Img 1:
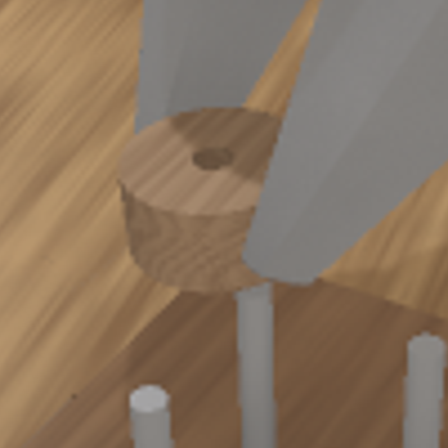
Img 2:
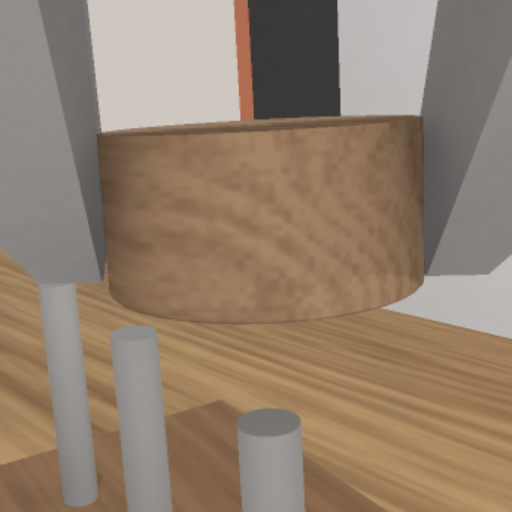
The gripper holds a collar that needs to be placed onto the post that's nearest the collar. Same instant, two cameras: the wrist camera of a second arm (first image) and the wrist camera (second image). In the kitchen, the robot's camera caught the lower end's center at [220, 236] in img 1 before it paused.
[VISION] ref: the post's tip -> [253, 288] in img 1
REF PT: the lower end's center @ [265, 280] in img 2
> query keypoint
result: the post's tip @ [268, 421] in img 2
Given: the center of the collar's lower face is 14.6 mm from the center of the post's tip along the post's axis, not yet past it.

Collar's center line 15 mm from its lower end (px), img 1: [214, 171]
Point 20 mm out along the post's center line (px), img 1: [251, 204]
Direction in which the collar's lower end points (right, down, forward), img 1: [0.08, 0.74, 0.67]
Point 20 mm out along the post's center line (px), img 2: [259, 248]
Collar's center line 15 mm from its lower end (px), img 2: [259, 150]
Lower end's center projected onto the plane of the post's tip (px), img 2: [271, 397]
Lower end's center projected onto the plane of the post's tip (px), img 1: [223, 296]
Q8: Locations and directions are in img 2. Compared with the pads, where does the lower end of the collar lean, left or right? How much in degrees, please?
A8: Right, 2°
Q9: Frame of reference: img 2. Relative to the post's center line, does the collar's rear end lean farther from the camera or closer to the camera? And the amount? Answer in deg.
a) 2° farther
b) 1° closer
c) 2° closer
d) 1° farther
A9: a
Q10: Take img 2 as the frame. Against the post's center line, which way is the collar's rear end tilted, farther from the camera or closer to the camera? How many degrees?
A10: Farther, 2°
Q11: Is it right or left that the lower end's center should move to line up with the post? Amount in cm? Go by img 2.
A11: Left, 0.05 cm
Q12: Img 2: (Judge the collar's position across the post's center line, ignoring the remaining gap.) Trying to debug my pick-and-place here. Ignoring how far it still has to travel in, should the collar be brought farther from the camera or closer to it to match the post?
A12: Closer
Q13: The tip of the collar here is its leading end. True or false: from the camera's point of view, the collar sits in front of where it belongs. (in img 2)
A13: False
